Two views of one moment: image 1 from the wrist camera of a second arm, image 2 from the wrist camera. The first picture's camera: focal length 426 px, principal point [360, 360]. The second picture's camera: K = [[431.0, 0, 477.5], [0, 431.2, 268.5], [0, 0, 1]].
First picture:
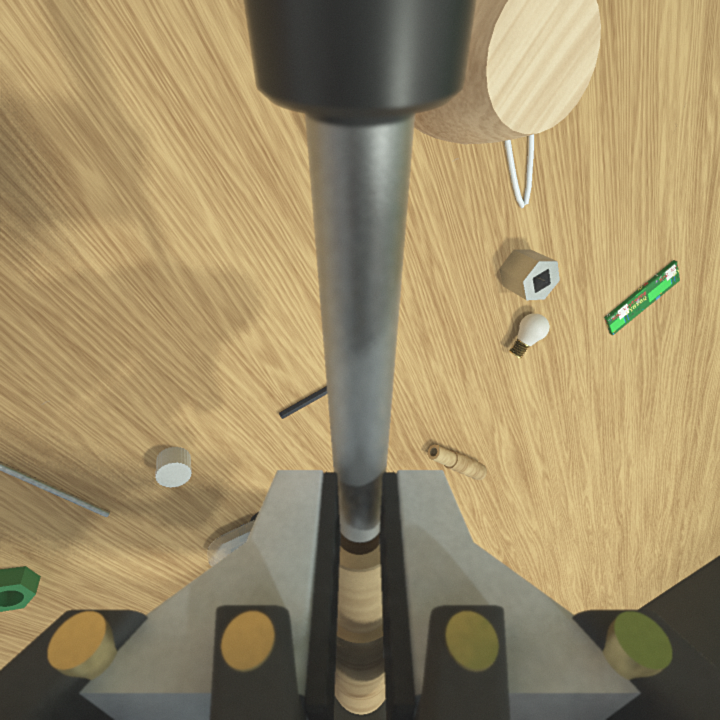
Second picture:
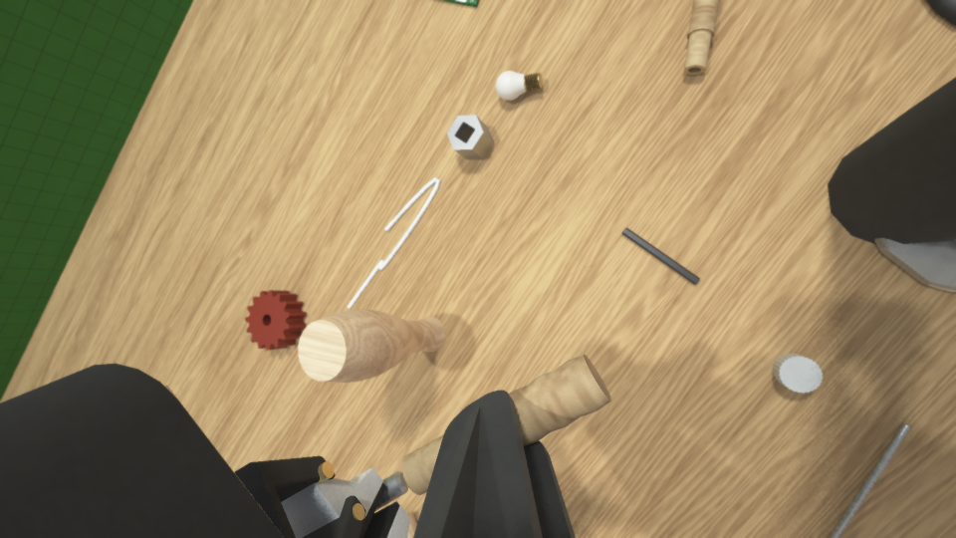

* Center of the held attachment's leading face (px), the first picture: [359, 532]
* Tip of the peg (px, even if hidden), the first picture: [360, 522]
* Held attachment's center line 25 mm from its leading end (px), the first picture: [360, 600]
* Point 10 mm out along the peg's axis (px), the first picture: [360, 547]
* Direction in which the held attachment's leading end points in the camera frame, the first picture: [-0.01, -0.80, -0.59]
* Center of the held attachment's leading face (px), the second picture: [414, 474]
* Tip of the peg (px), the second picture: [404, 480]
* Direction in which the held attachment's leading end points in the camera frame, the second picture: [-0.82, 0.53, 0.23]
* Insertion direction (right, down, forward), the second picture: [-0.83, 0.54, 0.10]
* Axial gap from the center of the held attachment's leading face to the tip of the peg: 4.0 mm
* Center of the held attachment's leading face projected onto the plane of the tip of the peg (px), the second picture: [404, 480]
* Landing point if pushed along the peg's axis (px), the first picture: [359, 522]

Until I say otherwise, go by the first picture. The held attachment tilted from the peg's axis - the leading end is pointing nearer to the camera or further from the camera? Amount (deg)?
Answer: 7° further

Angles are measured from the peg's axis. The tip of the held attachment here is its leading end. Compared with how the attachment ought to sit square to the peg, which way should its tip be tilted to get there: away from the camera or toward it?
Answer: Toward it

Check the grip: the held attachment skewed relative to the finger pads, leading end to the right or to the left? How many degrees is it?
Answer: 0°
